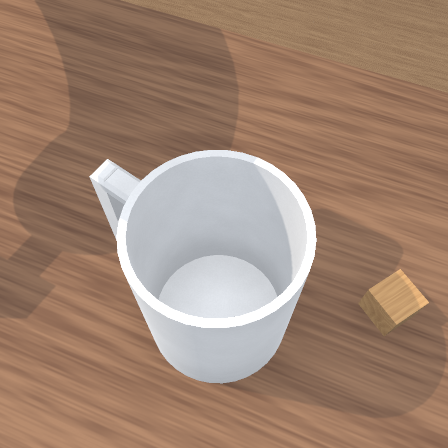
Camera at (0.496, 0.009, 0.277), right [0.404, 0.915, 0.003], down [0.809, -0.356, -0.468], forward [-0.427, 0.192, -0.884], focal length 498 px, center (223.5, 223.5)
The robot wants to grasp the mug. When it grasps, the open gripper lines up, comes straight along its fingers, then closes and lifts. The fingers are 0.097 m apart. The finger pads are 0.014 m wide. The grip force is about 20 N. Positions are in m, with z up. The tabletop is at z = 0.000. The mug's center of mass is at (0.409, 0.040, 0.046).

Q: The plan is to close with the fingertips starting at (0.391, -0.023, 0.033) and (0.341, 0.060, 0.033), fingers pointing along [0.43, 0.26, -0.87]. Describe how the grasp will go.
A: It's held firmly, and lifts cleanly.
